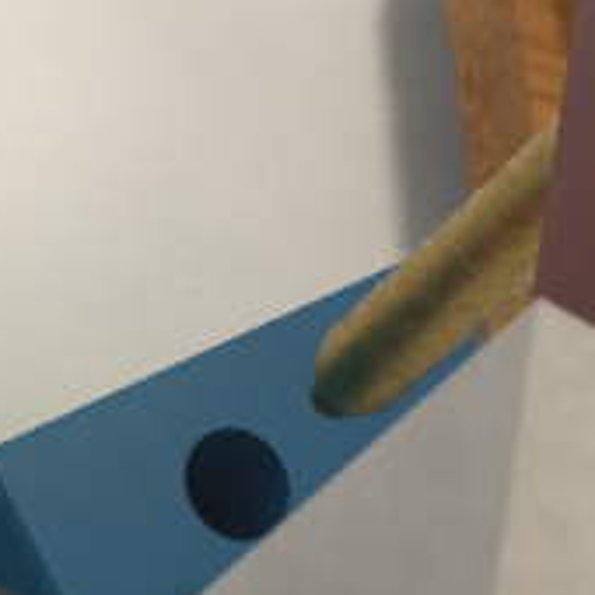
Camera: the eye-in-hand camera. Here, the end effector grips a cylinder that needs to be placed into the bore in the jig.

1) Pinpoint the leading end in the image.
(330, 396)
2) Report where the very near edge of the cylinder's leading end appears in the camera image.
(316, 409)
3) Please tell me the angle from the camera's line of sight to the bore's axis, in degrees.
39°
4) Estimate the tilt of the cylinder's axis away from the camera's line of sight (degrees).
43°
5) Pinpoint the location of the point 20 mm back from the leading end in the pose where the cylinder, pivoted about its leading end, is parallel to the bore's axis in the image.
(507, 233)
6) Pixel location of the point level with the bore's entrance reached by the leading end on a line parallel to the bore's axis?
(238, 480)
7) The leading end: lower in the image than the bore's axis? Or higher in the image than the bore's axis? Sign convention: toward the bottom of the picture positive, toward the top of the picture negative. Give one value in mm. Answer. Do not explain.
-0.1
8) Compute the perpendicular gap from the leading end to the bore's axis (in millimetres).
0.3 mm
